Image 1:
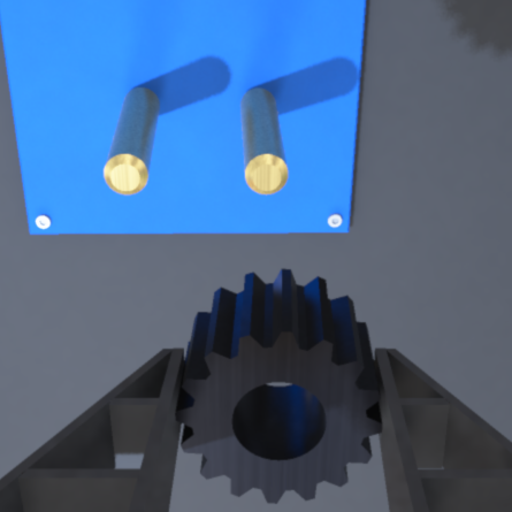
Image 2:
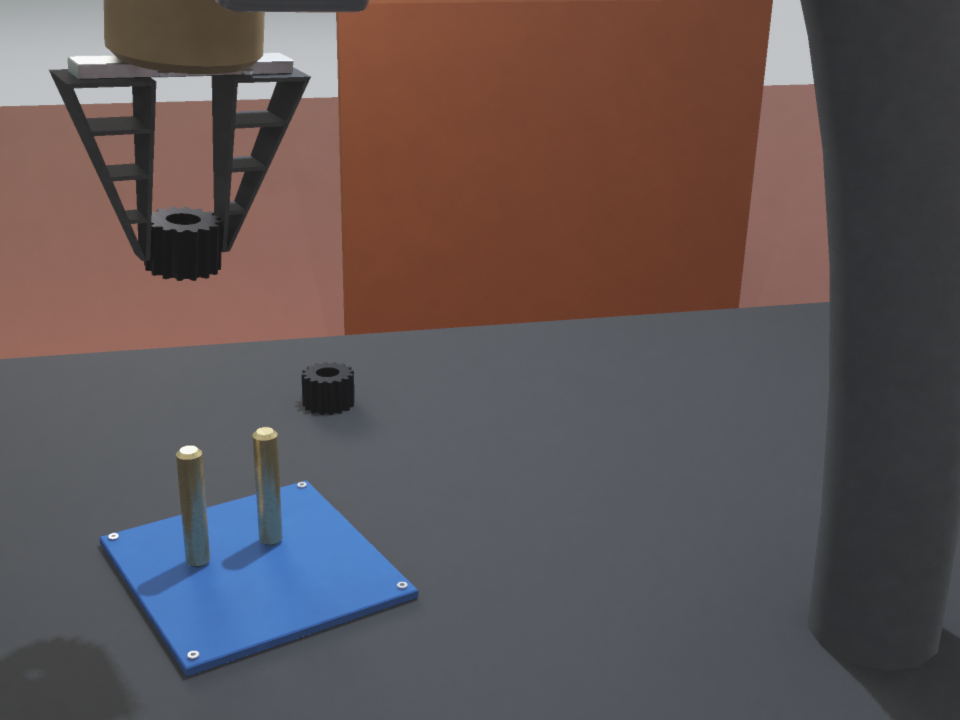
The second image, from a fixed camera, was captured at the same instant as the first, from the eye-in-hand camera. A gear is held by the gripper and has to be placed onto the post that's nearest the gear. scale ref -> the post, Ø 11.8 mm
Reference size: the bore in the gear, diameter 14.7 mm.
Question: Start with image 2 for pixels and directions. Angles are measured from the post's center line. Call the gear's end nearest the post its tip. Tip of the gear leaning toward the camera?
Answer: No
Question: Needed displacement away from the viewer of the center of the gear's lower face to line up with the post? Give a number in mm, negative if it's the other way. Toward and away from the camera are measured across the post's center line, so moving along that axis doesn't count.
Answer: 4.4
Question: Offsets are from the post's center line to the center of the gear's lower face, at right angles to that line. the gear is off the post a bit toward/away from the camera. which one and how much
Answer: toward, 4.4 mm
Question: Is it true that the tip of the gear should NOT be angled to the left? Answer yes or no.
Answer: yes
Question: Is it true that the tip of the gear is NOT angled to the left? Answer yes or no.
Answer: no
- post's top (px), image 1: (267, 177)
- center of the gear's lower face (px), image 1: (279, 351)
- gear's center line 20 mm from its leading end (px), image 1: (279, 416)
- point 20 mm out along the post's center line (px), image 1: (271, 209)
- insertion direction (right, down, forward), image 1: [-0.06, -0.52, 0.85]
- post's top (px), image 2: (188, 449)
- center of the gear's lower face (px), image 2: (182, 267)
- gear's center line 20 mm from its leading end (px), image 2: (183, 222)
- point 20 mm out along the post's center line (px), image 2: (185, 410)
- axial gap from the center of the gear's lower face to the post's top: 90.2 mm
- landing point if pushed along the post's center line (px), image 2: (197, 453)
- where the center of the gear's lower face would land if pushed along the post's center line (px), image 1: (258, 158)
